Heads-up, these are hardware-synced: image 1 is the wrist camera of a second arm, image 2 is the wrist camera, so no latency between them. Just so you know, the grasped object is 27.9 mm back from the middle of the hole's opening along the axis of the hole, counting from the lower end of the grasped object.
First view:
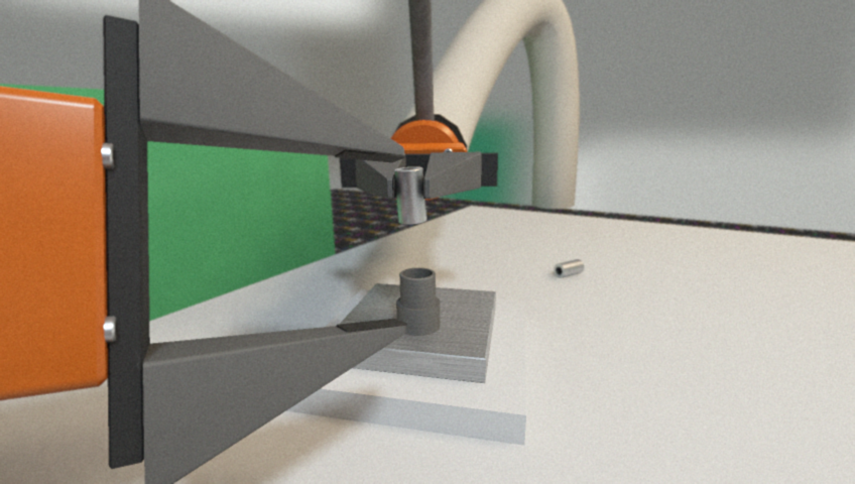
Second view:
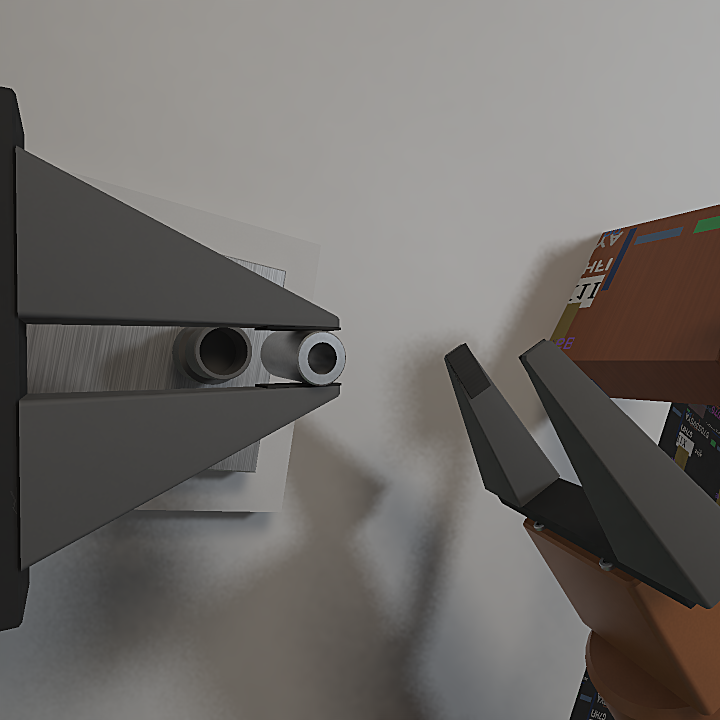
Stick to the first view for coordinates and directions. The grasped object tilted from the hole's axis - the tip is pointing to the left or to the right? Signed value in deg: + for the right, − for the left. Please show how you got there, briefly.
Tip at (412, 220)
20 mm back along its center line: (409, 175)
If it were straight, that would be at (411, 175)
The difference has a component of 2.6 px to the left
At about 2.31 px/mm, that's 2.6 / 2.31 = 1.1 mm
Its back end leans asin(1.1 / 20) = 3° that way, so its tip points to the right
Answer: +3
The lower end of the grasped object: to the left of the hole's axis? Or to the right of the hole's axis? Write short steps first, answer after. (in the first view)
Tip at (412, 220), hole at (417, 273)
Gap along the axis ≈ 27.9 mm
Pushed straight in, it lands at (414, 279)
Its miss has a component of 3.6 px to the left
Scale that way ≈ 2.11 px/mm
Offset = 3.6 / 2.11 = 1.7 mm
Answer: left
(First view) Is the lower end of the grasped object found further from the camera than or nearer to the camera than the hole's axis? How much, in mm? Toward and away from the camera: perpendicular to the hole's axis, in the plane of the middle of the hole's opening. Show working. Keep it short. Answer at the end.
The first view: tip at (412, 220), hole at (417, 273)
The second view: tip at (283, 353), hole at (224, 351)
Let g be the gap along the axis, d the offset away from the first view's camera, and s the offset to the right in the first view
s ≈ -1.7 mm
In the first view it looks 23.4 mm out along the axis: 0.94 g + 0.33 d = 23.4
In the second view it looks 14.9 mm out along the axis: 0.24 g - 0.97 d - 0.02 s = 14.9
Solving: g = 27.9 mm, d = -8.4 mm
Answer: nearer, 8.4 mm
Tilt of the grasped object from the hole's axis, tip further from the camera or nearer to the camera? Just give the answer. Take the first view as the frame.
further
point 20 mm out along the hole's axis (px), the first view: (416, 233)
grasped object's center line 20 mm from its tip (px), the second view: (316, 357)
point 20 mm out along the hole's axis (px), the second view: (242, 350)
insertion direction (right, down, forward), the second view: [-0.48, 0.00, 0.88]
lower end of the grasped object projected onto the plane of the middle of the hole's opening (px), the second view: (251, 354)
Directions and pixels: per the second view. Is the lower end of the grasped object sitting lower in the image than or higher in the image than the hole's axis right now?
lower
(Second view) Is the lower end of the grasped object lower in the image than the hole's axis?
yes
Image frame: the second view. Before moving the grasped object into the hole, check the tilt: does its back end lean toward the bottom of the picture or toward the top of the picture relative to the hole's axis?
down
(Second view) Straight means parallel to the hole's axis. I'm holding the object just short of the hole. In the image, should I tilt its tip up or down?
Down
